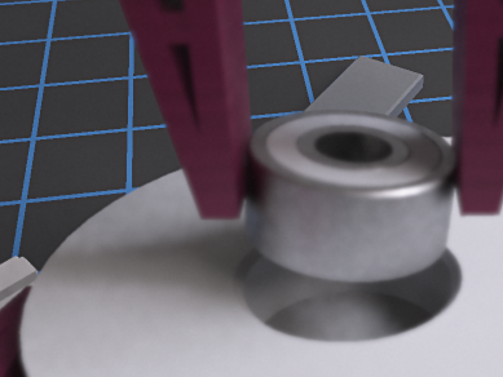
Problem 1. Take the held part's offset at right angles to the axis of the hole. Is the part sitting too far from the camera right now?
Yes
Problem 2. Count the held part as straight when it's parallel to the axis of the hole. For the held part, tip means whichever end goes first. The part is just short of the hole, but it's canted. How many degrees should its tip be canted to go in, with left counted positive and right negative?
-6.4°
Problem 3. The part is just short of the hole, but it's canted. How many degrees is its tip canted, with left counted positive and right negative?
+6.4°
